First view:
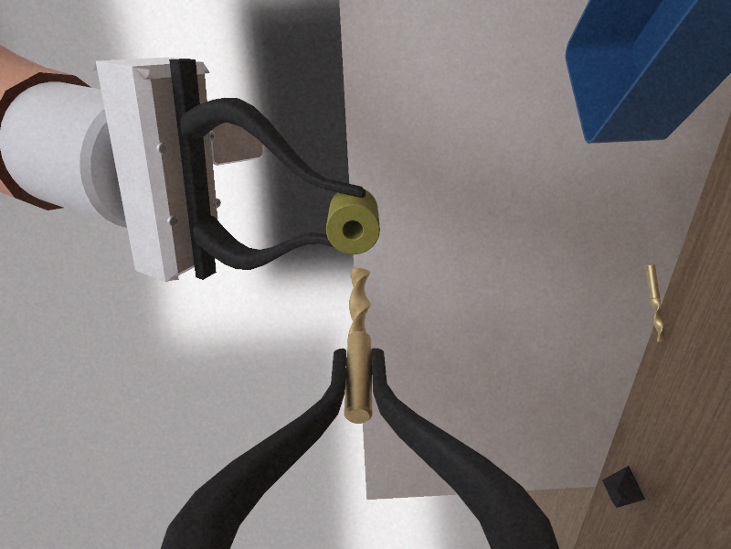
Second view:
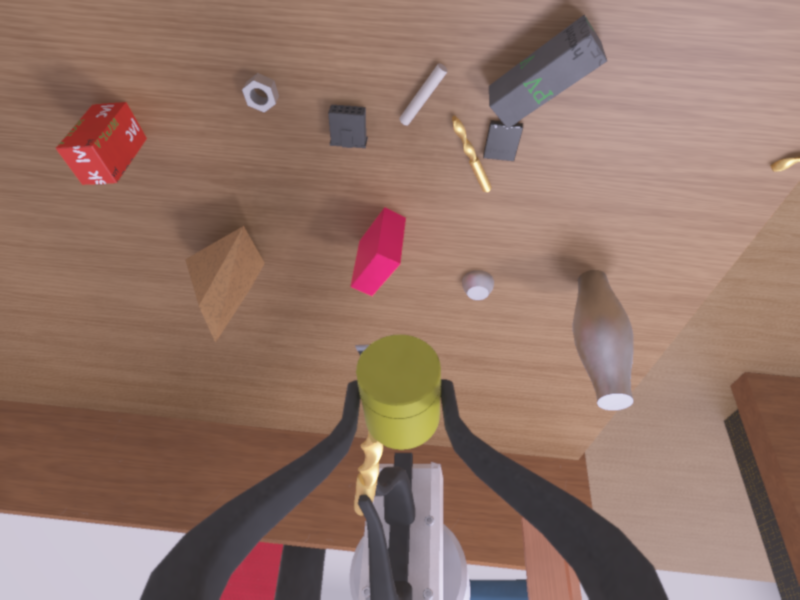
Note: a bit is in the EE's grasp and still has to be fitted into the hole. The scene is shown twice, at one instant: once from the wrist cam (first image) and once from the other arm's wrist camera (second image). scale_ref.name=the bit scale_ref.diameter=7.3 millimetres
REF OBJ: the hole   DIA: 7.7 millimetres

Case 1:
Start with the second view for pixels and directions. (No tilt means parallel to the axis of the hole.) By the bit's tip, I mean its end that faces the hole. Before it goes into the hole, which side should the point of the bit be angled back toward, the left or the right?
It should be angled back toward the left.

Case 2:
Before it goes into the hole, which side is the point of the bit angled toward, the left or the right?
It's angled toward the right.

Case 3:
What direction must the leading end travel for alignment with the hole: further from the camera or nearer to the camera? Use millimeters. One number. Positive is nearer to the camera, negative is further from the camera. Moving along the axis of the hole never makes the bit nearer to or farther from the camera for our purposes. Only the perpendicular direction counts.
+5

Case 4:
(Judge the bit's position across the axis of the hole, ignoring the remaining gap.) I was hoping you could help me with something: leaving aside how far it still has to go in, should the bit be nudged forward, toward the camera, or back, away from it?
forward

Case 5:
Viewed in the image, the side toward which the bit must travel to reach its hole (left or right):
Right

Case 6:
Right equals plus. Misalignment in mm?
-9 mm
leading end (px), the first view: (360, 271)
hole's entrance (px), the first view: (353, 230)
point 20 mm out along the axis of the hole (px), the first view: (352, 251)
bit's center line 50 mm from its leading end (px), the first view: (358, 373)
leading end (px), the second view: (373, 432)
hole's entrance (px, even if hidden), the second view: (402, 414)
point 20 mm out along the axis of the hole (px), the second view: (404, 446)
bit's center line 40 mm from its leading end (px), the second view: (366, 483)
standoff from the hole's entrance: 17 mm
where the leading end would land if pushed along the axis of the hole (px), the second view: (369, 405)
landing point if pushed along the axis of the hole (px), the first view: (360, 253)
